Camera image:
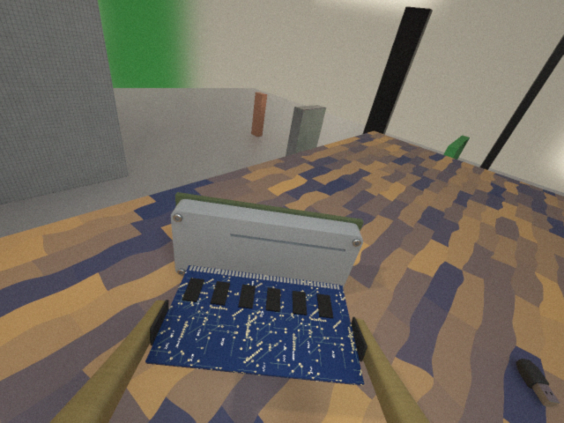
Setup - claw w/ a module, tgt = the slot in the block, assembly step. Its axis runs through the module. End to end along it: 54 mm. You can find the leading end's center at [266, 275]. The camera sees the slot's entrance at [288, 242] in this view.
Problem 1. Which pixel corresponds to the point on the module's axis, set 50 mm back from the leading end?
[258, 363]
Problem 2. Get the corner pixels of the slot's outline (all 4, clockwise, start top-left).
[232, 233], [344, 249], [343, 251], [232, 236]
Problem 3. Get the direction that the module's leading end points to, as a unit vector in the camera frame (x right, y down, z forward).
[0.02, -0.55, 0.84]
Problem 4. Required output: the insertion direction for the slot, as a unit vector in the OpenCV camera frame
[0.01, -0.55, 0.83]
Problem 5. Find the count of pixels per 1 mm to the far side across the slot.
1.0
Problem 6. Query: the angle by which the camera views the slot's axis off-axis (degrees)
40 degrees
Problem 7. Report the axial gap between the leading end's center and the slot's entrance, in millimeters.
51 mm
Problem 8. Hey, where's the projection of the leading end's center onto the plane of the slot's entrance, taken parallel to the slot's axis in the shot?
[270, 225]
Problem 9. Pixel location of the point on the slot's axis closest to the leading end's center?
[289, 295]
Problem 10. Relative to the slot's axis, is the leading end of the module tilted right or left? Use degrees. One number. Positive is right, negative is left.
1
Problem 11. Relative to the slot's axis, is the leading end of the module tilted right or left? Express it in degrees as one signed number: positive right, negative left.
1
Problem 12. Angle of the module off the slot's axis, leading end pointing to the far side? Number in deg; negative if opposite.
0
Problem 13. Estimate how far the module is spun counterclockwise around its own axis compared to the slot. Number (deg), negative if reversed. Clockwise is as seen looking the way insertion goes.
0
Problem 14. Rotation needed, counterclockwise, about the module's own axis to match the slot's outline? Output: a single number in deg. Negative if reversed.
0
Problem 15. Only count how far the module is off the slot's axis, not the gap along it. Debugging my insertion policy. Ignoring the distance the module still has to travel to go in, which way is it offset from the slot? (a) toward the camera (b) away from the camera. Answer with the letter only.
a
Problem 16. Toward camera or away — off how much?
17 mm toward the camera.
